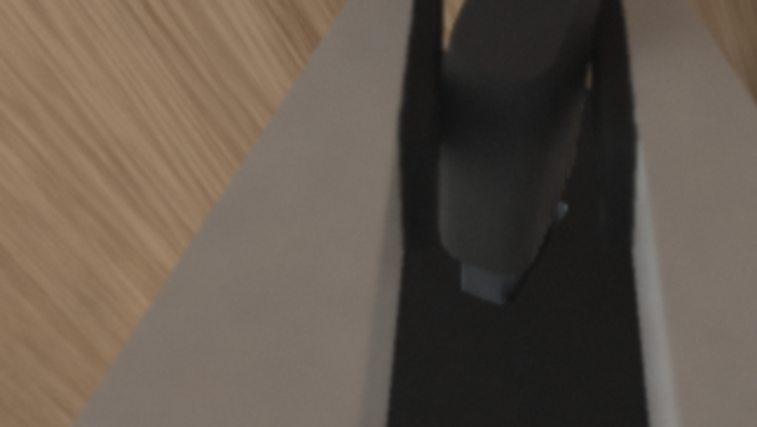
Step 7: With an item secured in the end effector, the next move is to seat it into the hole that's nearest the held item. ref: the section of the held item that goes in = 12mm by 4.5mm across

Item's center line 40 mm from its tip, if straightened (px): (497, 39)
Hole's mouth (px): (520, 244)
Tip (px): (504, 245)
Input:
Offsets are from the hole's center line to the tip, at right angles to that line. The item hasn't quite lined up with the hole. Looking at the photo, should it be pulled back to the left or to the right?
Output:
It should be pulled back to the right.
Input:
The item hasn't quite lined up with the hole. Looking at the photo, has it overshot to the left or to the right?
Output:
It has overshot to the left.
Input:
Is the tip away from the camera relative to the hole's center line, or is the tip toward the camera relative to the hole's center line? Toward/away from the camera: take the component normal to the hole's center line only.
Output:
Toward
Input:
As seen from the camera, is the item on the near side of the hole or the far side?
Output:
near
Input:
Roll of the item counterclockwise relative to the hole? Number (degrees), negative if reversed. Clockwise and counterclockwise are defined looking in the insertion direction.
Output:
7
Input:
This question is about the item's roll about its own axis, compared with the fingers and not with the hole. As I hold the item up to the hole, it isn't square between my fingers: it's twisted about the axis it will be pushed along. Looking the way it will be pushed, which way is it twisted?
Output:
Clockwise
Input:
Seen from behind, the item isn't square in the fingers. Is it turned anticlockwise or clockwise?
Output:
clockwise
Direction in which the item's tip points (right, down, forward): [-0.04, 0.51, 0.86]
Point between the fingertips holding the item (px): (517, 34)
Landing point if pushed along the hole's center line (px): (505, 272)
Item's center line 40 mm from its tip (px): (519, 52)
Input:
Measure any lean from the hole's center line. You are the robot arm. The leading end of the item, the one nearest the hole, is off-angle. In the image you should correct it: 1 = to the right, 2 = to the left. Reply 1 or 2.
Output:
1
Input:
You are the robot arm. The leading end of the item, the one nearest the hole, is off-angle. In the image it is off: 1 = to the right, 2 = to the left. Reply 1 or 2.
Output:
2
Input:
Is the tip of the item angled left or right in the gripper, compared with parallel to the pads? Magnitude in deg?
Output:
Left, 2°
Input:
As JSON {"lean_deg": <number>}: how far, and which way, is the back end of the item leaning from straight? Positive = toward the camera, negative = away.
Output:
{"lean_deg": 2}
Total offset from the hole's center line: 3.5 mm
